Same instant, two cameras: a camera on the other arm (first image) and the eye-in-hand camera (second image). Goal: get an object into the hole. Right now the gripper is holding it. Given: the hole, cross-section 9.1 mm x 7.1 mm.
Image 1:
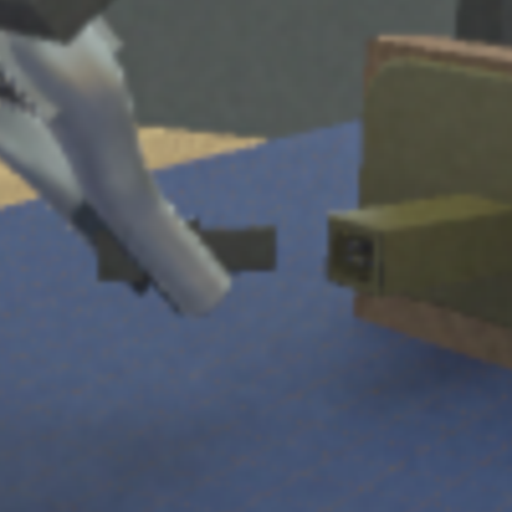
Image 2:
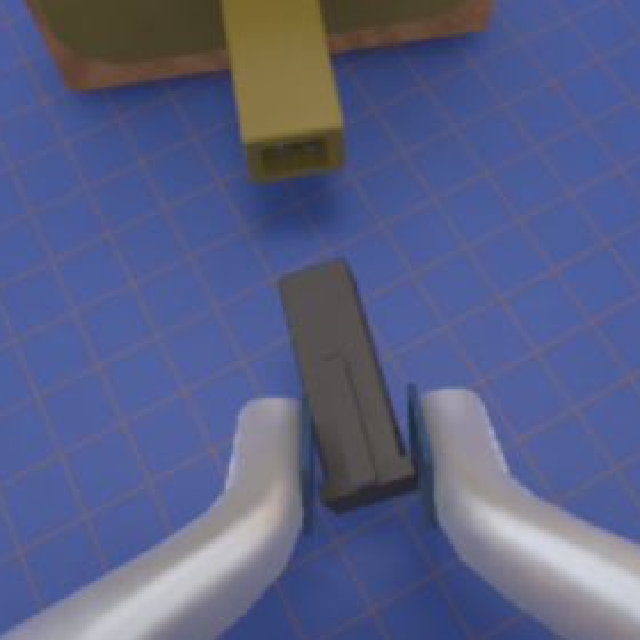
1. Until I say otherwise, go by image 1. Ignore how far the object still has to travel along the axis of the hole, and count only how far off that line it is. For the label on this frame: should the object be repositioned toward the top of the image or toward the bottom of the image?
Bottom
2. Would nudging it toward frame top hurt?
Yes
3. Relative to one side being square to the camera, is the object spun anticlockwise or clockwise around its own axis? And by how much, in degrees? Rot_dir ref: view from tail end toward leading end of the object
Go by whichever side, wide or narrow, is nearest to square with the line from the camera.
Hard to tell from this view: probably between 21.0° clockwise and 13.0° anticlockwise. A closer look or another angle would help.
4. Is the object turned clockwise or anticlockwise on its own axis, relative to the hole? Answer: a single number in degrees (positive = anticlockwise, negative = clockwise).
11.7
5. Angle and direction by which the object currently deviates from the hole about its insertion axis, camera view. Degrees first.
11.7° counterclockwise
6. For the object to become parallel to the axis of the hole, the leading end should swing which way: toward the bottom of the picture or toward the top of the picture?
Up
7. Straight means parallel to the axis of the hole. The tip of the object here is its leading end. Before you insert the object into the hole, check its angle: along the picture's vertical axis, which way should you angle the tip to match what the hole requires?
Up
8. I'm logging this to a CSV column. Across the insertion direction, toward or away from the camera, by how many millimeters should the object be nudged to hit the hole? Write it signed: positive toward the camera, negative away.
-0.8
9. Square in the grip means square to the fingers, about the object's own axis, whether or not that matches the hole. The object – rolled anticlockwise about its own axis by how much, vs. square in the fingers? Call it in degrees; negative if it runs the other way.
12.1
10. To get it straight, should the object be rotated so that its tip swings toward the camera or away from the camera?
Toward the camera
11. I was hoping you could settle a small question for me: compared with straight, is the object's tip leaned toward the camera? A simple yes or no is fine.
No
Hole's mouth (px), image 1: (352, 256)
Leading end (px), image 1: (257, 248)
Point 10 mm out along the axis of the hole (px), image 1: (304, 264)
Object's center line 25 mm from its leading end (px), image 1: (126, 255)
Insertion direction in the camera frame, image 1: [0.70, -0.13, 0.71]
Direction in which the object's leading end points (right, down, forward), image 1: [0.63, -0.04, 0.77]
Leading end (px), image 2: (316, 278)
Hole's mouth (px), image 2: (295, 157)
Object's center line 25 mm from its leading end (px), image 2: (371, 482)
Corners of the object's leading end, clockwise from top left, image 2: (274, 278), (343, 254), (355, 278), (290, 300)
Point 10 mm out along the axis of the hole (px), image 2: (307, 224)
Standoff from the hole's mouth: 19.0 mm
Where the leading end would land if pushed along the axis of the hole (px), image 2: (292, 143)
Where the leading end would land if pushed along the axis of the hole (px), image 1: (352, 233)
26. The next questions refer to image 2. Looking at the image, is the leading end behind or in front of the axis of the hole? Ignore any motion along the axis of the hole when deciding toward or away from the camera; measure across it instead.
In front
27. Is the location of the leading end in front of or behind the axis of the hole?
In front
